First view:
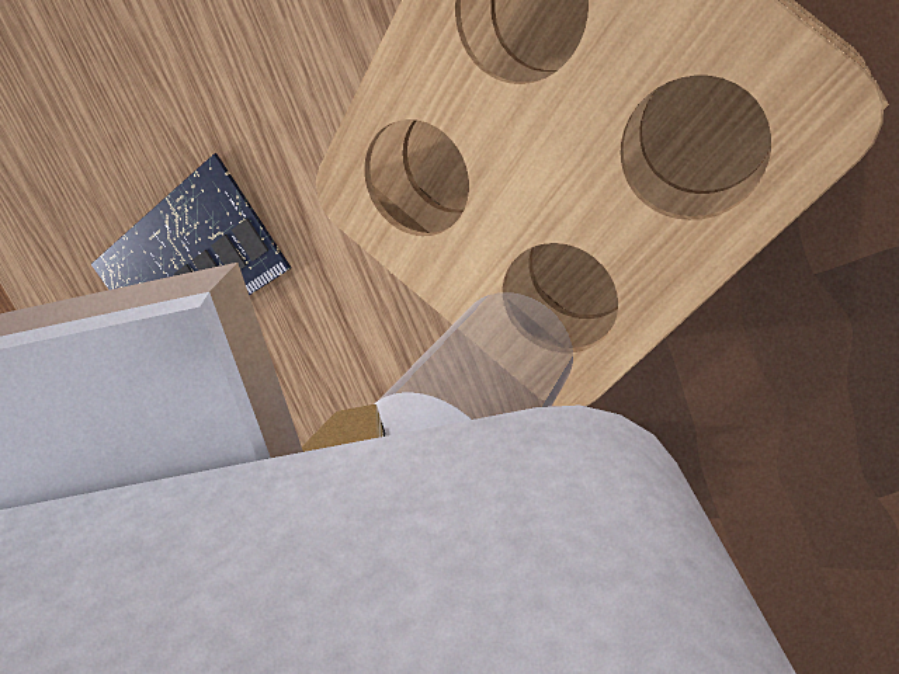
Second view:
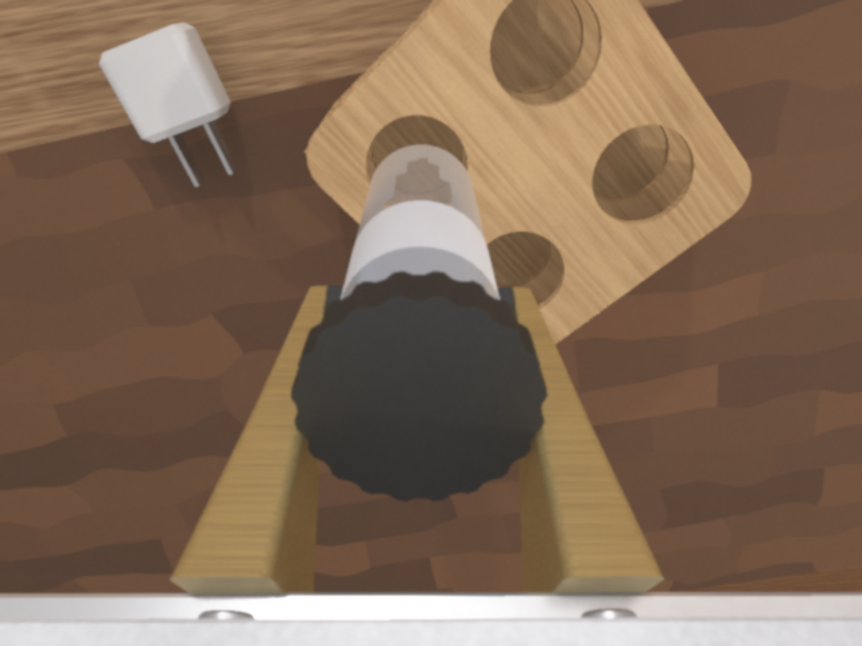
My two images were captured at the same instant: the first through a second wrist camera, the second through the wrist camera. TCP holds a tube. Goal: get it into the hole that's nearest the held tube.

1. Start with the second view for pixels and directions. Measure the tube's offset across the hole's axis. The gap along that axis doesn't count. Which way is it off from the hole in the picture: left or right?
Right

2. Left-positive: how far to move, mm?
1 mm

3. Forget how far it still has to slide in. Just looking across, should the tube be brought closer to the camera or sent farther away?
farther away

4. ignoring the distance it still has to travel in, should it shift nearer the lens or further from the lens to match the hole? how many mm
further from the lens, 1 mm

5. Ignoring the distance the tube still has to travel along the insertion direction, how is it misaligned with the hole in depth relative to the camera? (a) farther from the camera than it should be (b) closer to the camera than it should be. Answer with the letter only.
b
